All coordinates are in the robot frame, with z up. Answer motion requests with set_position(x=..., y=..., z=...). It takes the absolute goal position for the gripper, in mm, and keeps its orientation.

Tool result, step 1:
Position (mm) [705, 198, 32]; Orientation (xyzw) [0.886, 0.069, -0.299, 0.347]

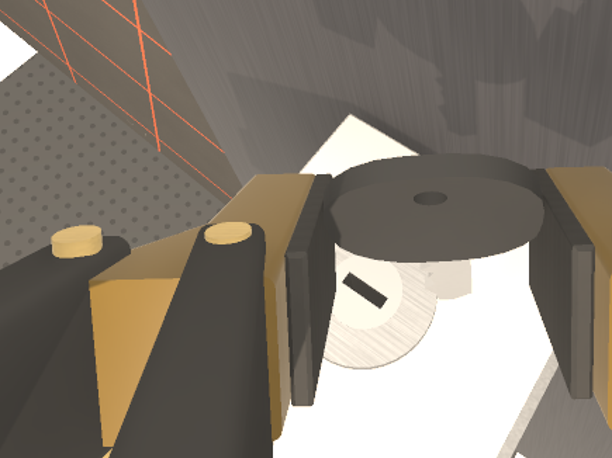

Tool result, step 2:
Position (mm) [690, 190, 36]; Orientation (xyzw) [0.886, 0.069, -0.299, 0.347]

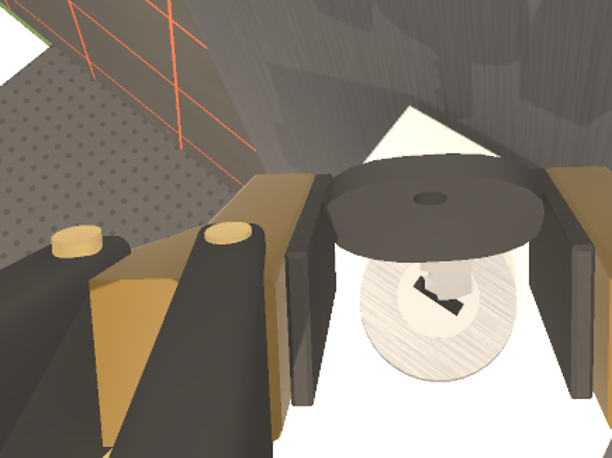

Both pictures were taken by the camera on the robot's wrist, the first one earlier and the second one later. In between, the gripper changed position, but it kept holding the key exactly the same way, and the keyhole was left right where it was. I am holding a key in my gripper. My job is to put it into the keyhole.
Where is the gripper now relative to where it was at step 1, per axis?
[-15, -8, 4]
